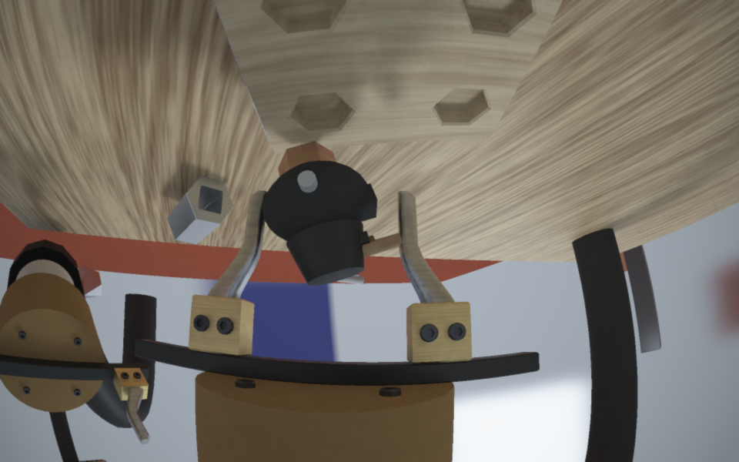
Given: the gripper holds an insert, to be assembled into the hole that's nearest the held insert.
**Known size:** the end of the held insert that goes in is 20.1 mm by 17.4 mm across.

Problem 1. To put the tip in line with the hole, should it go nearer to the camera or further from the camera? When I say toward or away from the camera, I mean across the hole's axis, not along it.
nearer

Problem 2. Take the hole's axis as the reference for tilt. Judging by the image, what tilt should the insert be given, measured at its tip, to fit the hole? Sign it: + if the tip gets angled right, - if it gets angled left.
11°

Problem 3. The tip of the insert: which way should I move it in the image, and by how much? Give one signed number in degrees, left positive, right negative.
-11°

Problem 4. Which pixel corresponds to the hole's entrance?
[321, 114]

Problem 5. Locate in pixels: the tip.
[304, 158]

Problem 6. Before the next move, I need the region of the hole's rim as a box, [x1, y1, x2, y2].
[291, 94, 351, 132]

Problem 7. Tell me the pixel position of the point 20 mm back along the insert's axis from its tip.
[317, 208]

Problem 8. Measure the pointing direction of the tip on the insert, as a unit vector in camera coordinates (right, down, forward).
[-0.29, -0.90, 0.31]

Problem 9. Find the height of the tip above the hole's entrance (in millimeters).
8.5 mm

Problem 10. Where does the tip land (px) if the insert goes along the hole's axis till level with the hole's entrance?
[304, 138]

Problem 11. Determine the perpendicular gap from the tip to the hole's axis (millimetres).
14.3 mm
